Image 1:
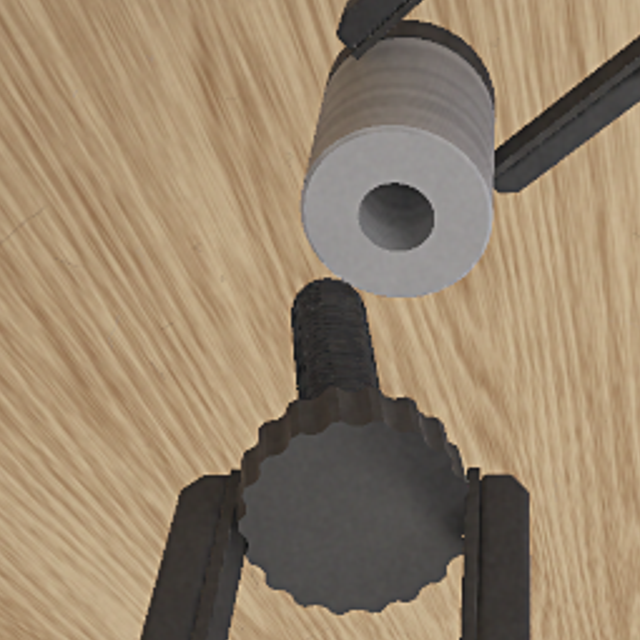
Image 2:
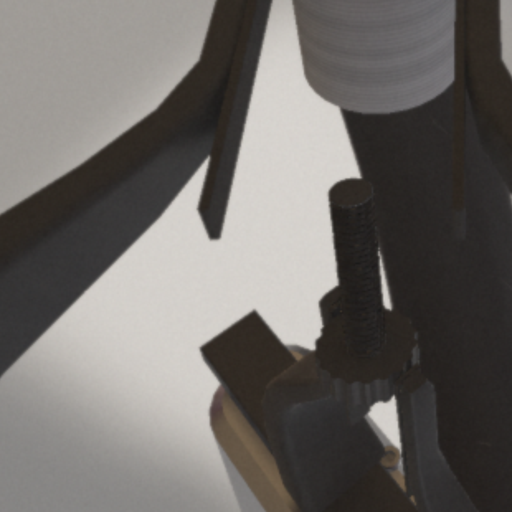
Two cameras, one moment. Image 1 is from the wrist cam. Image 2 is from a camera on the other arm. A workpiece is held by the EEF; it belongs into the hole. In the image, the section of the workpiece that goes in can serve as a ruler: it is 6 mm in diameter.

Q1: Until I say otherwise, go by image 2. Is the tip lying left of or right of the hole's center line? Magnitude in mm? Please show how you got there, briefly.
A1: Tip at [350, 190], hole at [383, 59]
Gap along the axis ≈ 21.9 mm
Pushed straight in, it lands at [332, 60]
Its miss has a component of 50.1 px left
Scale that way ≈ 8.95 px/mm
Offset = 50.1 / 8.95 = 5.6 mm
So: 5.6 mm left

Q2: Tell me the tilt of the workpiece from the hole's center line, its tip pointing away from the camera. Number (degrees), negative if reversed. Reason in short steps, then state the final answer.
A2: Tip at [350, 190]
30 mm back along its center line: [368, 364]
If it were straight, that would be at [368, 326]
The difference has a component of 40.3 px closer to the camera
At about 6.3 px/mm, that's 40.3 / 6.3 = 6.4 mm
Its tail end leans asin(6.4 / 30) = 12° that way, so its tip points farther from the camera
So: 12

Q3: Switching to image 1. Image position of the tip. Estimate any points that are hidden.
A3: [328, 311]

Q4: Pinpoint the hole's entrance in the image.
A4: [396, 217]

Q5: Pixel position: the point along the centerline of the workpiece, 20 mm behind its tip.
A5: [345, 439]

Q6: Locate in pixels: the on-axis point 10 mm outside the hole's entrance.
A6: [389, 276]

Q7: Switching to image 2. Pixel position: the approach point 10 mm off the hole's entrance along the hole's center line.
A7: [388, 122]

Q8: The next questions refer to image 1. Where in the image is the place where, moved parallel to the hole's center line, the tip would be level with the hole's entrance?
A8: [352, 175]
